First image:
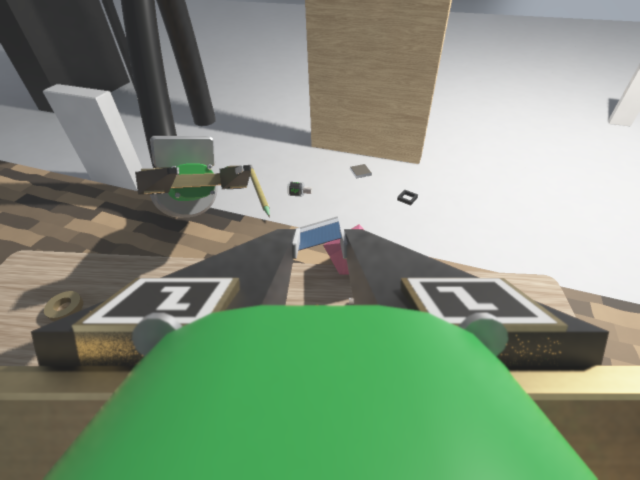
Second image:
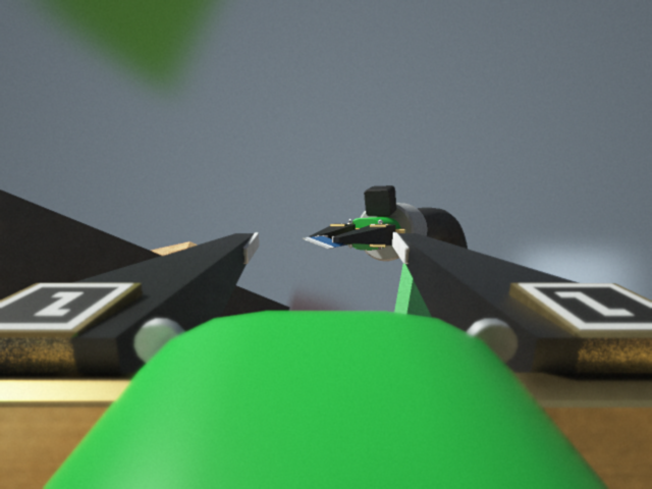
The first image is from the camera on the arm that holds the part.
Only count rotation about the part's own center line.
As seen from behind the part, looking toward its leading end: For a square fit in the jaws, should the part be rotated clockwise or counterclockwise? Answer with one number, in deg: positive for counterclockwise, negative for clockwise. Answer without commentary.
-17
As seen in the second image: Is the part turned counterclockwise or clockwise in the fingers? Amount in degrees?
clockwise, 17°
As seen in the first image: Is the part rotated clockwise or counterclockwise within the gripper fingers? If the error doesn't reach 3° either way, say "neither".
counterclockwise
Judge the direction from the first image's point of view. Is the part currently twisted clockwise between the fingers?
no
